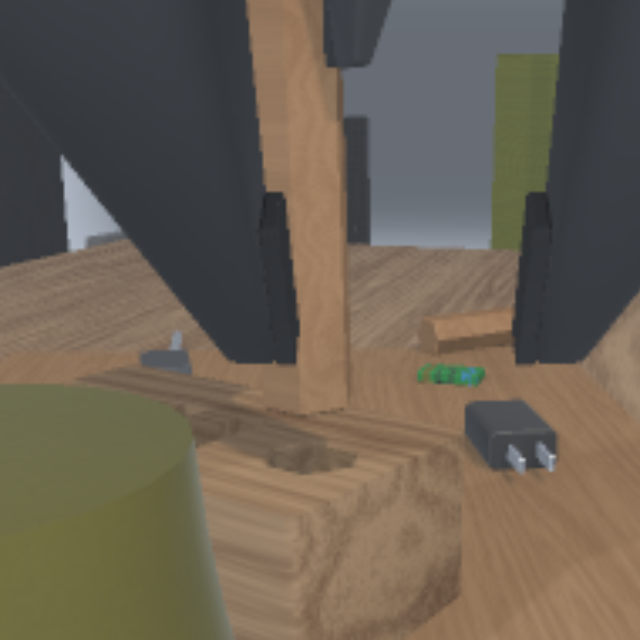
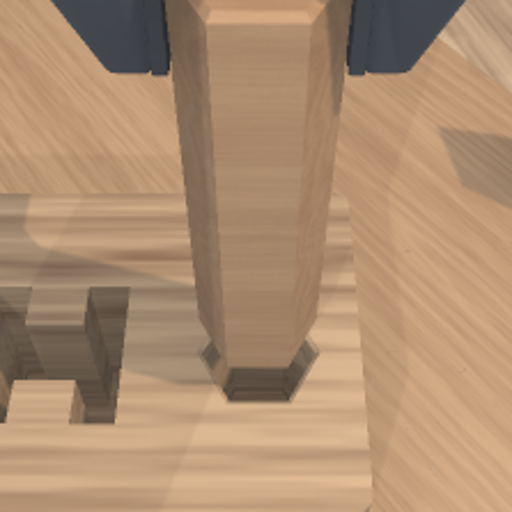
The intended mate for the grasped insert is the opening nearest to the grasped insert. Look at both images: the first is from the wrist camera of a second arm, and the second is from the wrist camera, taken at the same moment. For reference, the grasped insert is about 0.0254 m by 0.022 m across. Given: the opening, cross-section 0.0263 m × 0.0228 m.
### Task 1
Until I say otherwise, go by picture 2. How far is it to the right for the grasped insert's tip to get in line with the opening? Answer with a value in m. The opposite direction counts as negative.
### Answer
0.000
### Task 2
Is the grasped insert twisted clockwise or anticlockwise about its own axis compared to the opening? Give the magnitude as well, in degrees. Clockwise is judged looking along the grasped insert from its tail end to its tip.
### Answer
0.1° anticlockwise
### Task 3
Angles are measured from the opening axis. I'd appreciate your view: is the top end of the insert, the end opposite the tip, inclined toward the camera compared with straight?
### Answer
Yes
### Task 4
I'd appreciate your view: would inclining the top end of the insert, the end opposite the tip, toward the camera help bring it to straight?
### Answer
No
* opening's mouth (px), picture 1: [311, 457]
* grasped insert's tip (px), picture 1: [308, 403]
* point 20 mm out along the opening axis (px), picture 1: [309, 386]
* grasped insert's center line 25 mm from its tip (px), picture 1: [304, 312]
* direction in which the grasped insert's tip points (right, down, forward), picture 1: [0.01, 0.96, 0.29]
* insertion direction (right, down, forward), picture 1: [-0.01, 0.96, 0.26]
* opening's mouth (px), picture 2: [258, 351]
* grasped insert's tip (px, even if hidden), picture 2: [257, 321]
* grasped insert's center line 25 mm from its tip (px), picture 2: [257, 264]
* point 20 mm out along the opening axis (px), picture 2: [258, 309]
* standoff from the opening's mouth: 0.015 m
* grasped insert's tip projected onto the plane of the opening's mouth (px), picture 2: [257, 352]
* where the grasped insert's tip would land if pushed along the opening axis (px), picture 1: [309, 457]
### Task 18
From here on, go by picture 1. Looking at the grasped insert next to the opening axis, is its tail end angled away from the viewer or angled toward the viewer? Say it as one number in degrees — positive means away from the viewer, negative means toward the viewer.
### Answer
-1.8
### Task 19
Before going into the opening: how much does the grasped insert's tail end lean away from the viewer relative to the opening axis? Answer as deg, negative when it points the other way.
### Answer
-1.8
